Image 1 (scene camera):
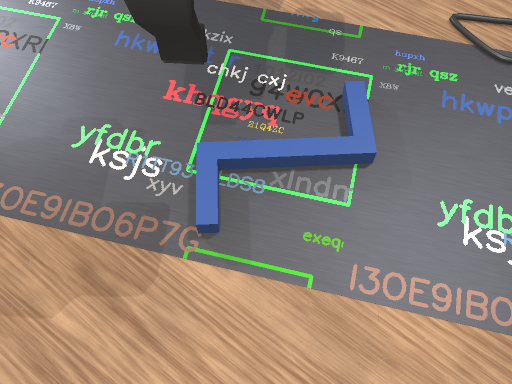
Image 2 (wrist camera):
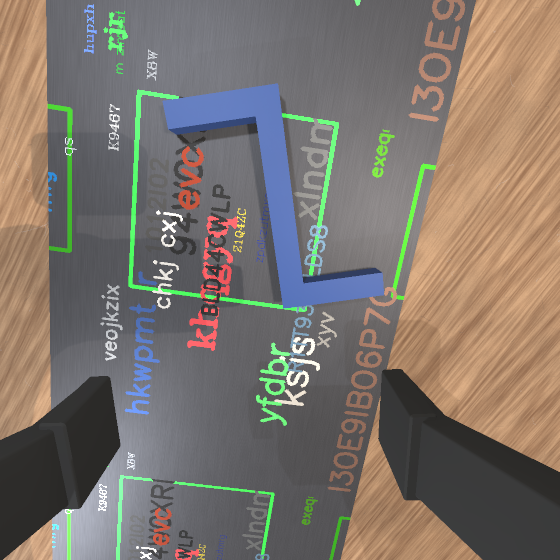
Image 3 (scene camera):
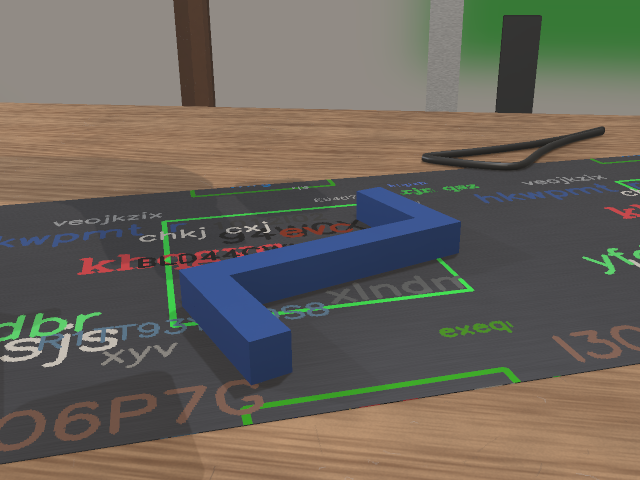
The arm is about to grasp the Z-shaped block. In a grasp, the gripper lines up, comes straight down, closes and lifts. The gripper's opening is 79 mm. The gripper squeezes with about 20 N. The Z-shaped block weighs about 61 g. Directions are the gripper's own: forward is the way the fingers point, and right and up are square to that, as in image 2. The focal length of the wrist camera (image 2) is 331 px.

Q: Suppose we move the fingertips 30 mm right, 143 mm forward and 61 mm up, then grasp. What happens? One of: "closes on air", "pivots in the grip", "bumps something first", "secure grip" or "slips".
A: secure grip
